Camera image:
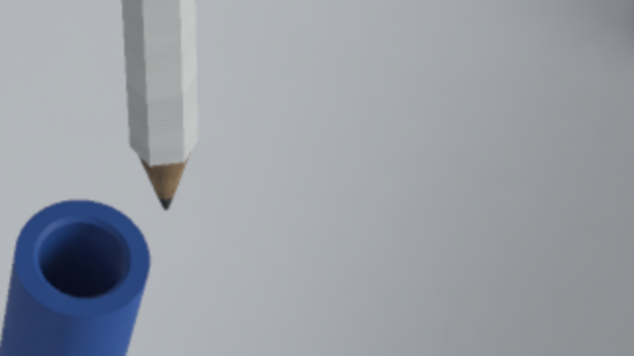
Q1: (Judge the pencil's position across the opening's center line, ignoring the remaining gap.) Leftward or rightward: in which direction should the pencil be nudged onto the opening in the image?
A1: Leftward
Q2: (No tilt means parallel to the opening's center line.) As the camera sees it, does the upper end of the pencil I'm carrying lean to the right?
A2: No
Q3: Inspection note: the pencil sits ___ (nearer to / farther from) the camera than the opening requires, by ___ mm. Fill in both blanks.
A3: Farther from, 5.1 mm
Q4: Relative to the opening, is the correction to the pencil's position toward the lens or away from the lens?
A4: Toward the lens
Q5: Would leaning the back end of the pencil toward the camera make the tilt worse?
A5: No
